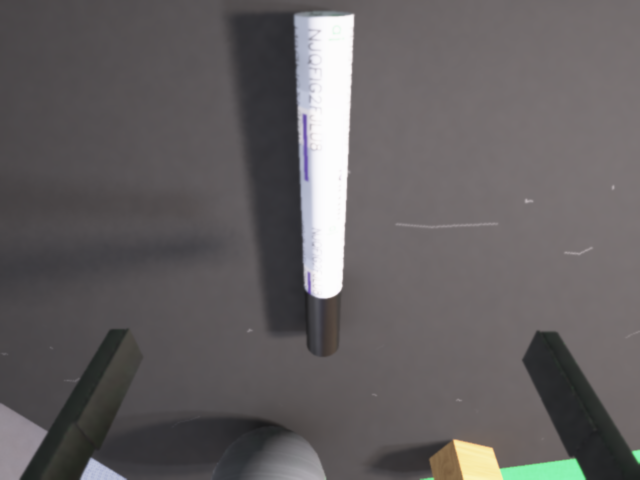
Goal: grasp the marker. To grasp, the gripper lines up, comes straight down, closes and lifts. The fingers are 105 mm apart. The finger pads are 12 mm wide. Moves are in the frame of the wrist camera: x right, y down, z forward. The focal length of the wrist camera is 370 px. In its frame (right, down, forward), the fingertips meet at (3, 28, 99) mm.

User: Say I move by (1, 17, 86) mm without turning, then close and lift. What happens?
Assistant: It's held firmly, and lifts cleanly.

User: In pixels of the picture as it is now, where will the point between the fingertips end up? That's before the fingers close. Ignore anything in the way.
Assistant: (326, 330)

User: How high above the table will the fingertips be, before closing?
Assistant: 3 mm

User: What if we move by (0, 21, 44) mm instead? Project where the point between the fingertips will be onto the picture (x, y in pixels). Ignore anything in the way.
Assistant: (327, 367)

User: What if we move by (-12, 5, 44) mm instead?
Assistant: (294, 324)

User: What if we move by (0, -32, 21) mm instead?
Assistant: (328, 226)

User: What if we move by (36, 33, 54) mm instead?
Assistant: (413, 388)

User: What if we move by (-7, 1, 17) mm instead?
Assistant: (304, 330)

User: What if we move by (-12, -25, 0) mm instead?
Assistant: (284, 252)
